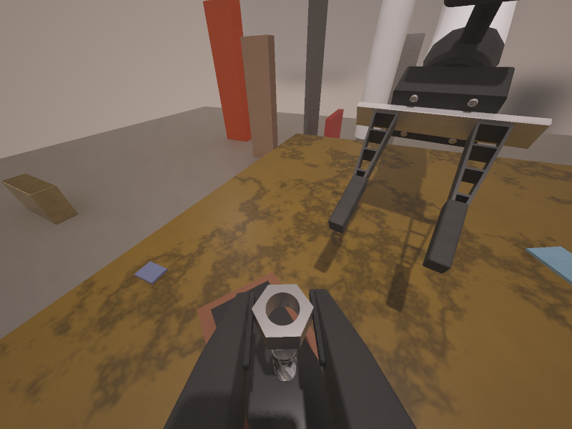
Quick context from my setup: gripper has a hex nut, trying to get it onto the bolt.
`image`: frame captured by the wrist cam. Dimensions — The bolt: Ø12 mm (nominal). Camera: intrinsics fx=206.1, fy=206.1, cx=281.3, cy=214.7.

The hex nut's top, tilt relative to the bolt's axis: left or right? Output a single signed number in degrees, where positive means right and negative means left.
0

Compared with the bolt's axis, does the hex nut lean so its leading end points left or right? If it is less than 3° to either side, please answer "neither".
neither

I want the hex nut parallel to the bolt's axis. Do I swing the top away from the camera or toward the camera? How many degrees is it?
0°

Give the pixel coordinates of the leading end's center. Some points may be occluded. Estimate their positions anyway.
(283, 321)

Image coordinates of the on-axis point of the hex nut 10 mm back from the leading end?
(282, 308)

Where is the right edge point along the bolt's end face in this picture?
(296, 345)

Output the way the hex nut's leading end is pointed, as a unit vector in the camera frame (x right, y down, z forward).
[0.03, 0.79, 0.61]

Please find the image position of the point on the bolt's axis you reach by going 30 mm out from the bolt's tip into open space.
(282, 312)

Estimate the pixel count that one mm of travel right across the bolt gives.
2.2

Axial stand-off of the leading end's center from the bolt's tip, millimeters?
23.0 mm

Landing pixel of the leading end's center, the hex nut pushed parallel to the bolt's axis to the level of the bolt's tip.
(284, 345)

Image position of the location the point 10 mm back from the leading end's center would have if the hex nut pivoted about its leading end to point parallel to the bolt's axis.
(282, 308)

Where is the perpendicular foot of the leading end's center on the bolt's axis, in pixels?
(283, 321)
